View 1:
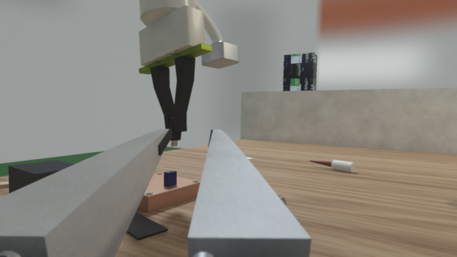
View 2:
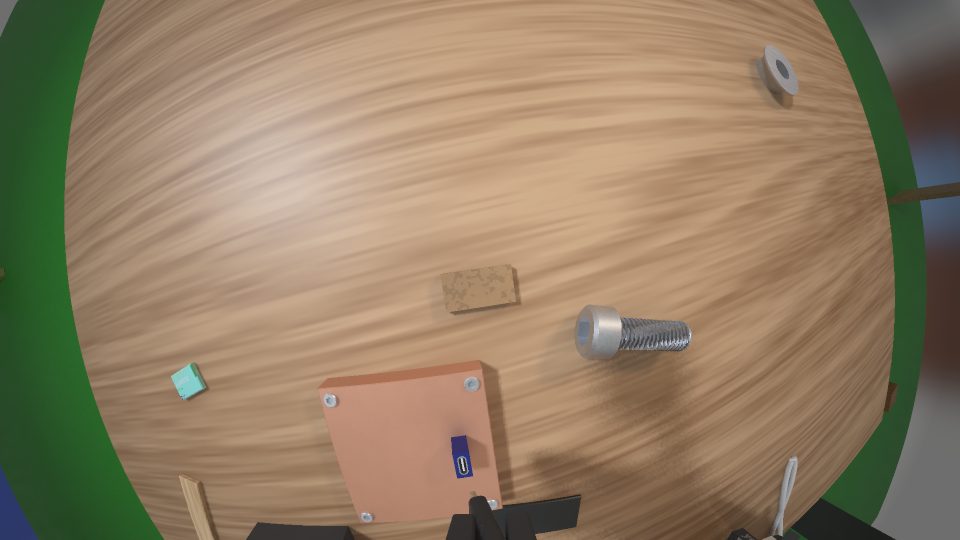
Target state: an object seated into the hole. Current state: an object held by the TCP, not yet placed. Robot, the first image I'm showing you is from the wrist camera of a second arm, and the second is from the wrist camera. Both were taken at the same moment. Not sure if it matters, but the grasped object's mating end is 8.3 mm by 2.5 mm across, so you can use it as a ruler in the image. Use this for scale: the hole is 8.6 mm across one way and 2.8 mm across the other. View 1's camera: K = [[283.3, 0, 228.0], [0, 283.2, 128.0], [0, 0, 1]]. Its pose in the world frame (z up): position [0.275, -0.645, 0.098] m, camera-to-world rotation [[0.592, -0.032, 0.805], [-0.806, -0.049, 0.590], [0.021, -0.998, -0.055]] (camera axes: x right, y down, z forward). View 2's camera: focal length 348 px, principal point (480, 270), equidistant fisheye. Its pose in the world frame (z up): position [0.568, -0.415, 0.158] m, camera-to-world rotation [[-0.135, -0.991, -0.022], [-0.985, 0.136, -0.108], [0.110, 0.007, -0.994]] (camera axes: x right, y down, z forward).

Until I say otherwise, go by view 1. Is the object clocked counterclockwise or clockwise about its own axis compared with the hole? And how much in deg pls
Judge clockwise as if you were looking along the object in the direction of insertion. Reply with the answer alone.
clockwise, 6 degrees
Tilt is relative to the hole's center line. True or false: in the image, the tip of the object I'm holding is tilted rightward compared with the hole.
False
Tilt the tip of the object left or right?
Right
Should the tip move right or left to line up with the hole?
left
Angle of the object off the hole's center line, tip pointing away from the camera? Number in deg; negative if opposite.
6
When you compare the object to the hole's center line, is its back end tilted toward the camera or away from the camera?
toward
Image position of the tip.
(173, 146)
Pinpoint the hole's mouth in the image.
(170, 171)
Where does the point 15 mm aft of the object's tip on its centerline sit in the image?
(175, 132)
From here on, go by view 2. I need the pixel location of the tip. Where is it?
(472, 500)
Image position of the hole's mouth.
(462, 465)
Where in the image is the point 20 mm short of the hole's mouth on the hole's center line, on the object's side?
(466, 493)
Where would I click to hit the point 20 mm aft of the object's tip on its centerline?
(488, 537)
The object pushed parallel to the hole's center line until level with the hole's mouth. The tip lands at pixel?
(466, 459)
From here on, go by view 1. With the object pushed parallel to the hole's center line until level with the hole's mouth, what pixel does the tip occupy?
(173, 171)
